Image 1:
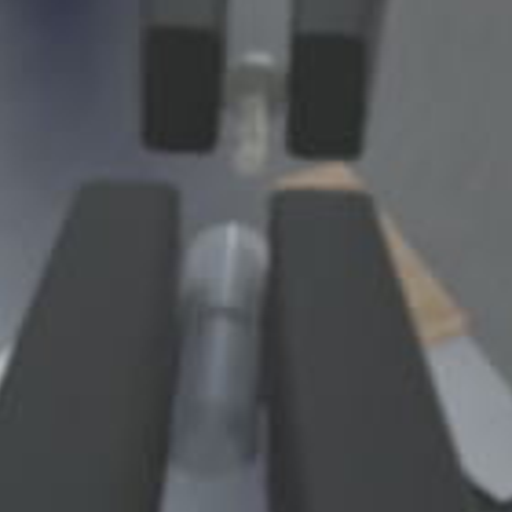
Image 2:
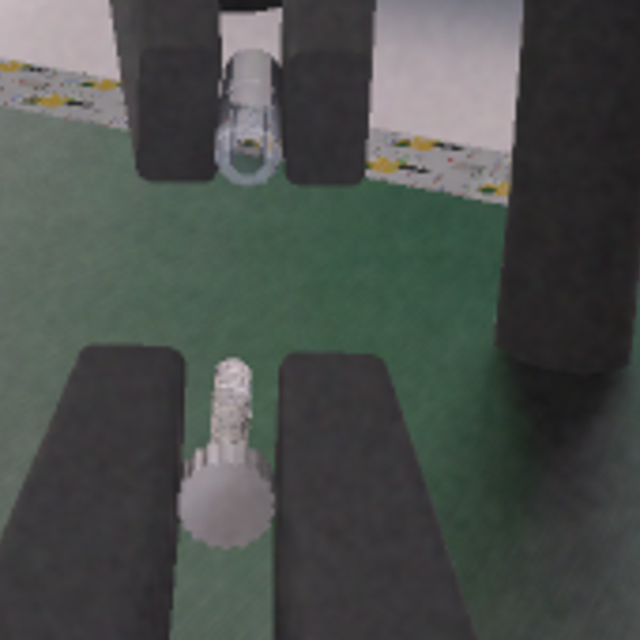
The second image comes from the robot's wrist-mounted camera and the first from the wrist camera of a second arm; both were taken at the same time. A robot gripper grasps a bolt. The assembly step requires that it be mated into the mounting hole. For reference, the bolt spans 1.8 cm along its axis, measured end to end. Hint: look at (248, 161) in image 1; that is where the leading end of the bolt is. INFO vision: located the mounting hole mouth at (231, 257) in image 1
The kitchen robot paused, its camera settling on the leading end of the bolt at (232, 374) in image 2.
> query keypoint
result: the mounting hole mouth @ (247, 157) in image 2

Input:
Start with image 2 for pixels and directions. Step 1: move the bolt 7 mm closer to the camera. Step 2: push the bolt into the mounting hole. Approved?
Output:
Yes. It's already straight, so go ahead.
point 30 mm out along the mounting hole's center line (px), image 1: (249, 89)
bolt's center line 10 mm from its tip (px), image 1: (252, 115)
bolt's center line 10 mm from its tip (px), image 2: (229, 444)
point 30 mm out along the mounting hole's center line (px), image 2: (237, 303)
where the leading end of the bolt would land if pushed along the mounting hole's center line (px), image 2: (242, 224)
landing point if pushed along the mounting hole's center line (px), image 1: (230, 335)
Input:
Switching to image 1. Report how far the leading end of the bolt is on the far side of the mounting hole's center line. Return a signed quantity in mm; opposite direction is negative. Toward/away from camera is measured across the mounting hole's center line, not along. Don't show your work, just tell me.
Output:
7
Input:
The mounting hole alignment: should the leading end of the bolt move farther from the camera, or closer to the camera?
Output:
closer
